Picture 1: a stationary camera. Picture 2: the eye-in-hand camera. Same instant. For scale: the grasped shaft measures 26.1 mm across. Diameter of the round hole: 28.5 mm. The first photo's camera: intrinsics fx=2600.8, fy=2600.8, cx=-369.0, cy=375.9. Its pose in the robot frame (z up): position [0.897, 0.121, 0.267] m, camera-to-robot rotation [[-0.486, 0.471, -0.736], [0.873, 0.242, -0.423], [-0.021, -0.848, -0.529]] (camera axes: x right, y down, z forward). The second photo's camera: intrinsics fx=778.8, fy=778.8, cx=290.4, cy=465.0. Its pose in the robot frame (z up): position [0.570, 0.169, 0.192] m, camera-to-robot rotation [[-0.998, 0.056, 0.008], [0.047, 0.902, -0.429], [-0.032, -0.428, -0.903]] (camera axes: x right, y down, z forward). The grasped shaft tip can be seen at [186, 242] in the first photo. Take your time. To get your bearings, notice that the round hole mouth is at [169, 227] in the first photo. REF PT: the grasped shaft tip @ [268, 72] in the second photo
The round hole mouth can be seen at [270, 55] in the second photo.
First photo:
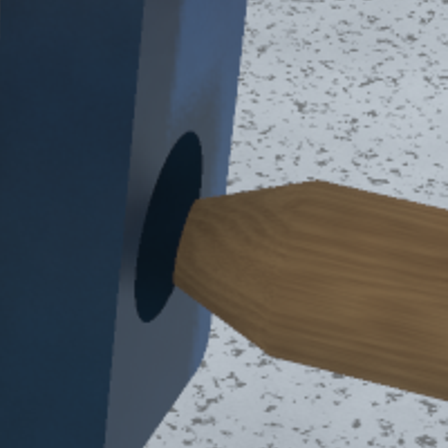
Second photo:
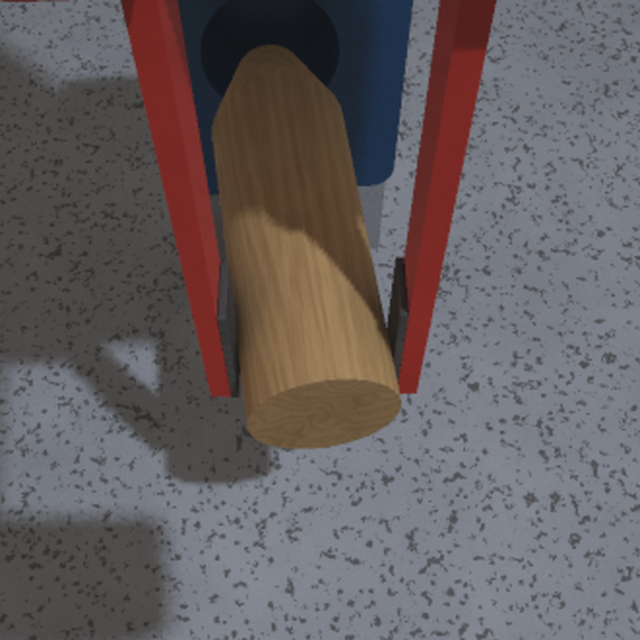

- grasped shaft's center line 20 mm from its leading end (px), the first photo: [324, 275]
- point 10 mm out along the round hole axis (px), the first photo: [236, 242]
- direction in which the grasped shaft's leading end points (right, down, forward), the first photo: [-0.91, -0.25, 0.33]
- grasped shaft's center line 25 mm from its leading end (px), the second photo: [283, 166]
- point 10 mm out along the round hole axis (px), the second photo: [272, 89]
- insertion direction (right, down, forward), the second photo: [-0.05, -0.90, 0.43]
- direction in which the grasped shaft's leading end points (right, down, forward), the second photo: [-0.13, -0.92, 0.37]
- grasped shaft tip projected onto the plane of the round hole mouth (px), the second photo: [268, 62]
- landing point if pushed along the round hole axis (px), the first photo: [167, 237]
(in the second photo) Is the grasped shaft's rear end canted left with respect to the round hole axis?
no
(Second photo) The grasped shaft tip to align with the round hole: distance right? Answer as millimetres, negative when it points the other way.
+1
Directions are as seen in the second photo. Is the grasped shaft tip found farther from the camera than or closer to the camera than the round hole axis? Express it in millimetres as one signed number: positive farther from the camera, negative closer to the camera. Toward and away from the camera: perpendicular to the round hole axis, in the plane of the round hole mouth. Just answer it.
+1
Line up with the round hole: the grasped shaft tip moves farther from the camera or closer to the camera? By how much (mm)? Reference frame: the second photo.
1 mm closer
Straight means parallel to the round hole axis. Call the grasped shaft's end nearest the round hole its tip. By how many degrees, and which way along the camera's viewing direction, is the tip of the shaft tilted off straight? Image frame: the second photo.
3° toward the camera
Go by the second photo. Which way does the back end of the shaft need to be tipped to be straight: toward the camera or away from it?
The back end needs to be tipped toward the camera.
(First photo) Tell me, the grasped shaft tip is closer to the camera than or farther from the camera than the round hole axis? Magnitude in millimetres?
0 mm
